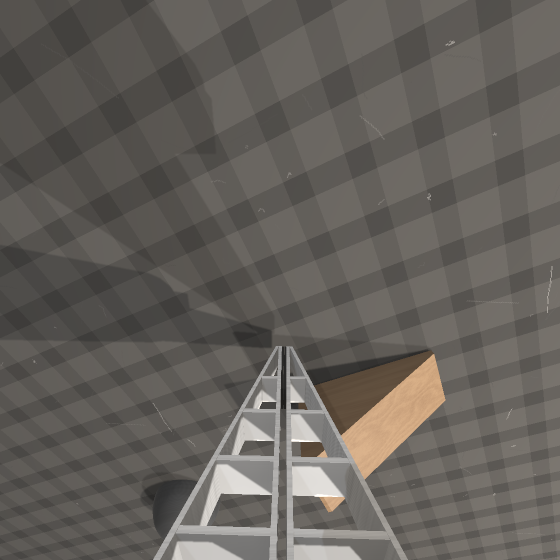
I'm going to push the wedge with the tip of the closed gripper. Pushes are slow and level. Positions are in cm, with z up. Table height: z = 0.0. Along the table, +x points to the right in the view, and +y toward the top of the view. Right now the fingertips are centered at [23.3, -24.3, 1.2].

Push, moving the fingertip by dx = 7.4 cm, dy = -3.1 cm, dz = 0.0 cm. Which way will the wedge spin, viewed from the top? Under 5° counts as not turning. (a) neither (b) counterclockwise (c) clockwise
c

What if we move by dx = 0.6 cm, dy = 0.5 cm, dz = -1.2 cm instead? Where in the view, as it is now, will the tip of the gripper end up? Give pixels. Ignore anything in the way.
[295, 334]

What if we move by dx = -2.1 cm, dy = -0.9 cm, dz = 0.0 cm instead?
[245, 368]
